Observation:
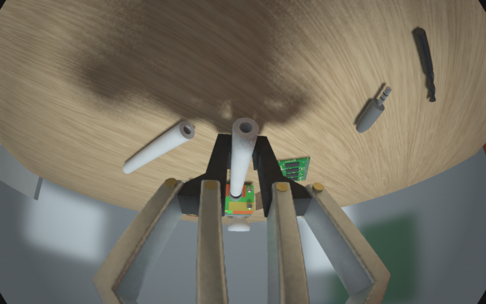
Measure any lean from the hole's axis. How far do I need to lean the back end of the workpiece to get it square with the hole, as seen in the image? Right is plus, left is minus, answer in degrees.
2°
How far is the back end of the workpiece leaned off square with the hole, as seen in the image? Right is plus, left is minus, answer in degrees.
-2°
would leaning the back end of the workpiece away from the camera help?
yes
